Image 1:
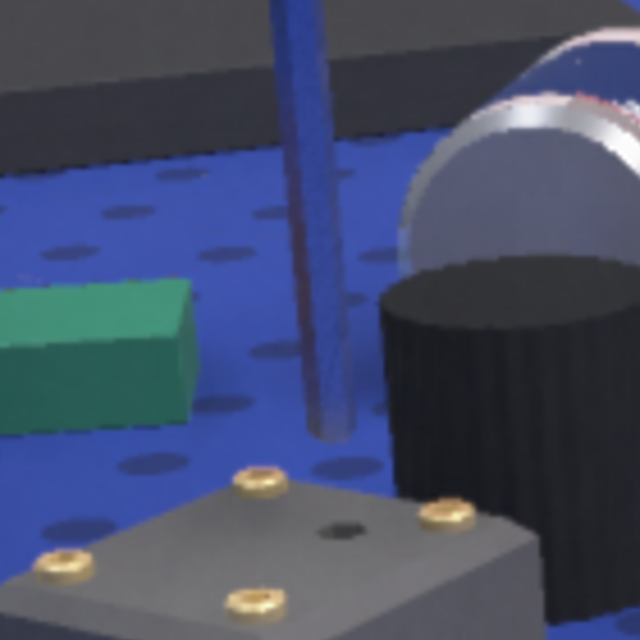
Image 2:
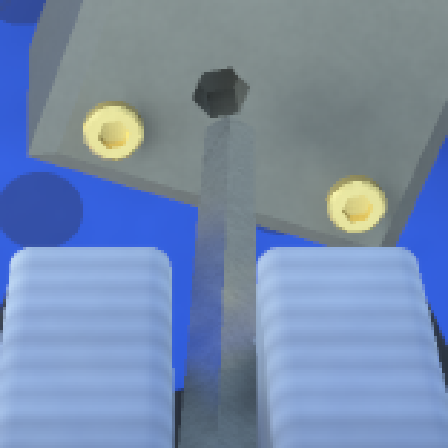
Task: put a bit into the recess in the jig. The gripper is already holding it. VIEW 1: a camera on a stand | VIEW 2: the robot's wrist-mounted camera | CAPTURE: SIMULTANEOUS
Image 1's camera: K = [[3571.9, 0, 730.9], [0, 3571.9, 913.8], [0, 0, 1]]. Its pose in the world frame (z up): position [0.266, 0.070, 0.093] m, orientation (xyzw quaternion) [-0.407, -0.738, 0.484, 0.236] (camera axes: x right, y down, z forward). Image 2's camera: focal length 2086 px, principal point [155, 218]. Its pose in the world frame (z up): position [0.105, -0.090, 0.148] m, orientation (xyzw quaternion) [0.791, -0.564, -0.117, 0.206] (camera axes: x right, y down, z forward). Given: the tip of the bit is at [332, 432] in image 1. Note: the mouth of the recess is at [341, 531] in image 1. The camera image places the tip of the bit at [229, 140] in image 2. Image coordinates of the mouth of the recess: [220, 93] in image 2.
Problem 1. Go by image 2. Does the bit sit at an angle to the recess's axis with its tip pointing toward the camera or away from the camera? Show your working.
If it were straight, the bit would be seen about 26° from end-on
It's seen about 14° from end-on
Its back end leans 26 - 14 = 12° toward the camera, so its tip points away from the camera
Answer: Away
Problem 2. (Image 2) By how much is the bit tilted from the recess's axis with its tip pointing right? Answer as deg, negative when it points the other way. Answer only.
3
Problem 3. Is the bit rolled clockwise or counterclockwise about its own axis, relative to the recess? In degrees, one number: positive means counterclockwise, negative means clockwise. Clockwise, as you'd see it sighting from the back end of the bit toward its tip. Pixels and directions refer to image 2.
20
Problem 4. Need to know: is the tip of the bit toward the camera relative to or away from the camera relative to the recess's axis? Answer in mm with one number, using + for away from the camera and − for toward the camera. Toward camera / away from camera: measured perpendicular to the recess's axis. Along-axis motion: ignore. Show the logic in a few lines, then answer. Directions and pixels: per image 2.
Image 2: tip at [229, 140], recess at [220, 93]
Image 1: tip at [332, 432], recess at [341, 531]
Let g be the gap along the axis, d the offset away from image 2's camera, and s the offset to the right in image 2
s ≈ 0.0 mm
In image 2 it looks 3.7 mm out along the axis: 0.41 g + 0.91 d = 3.7
In image 1 it looks 8.3 mm out along the axis: 0.95 g + 0.31 d + 0.06 s = 8.3
Solving: g = 8.7 mm, d = 0.2 mm
Answer: 0.2
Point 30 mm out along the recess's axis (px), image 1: [308, 183]
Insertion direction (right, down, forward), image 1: [0.05, 0.91, 0.42]
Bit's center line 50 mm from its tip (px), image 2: [221, 363]
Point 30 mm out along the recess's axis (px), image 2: [254, 273]
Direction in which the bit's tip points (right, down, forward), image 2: [0.04, -0.27, 0.96]
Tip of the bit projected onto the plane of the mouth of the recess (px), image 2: [220, 94]
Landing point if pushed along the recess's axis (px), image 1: [342, 530]
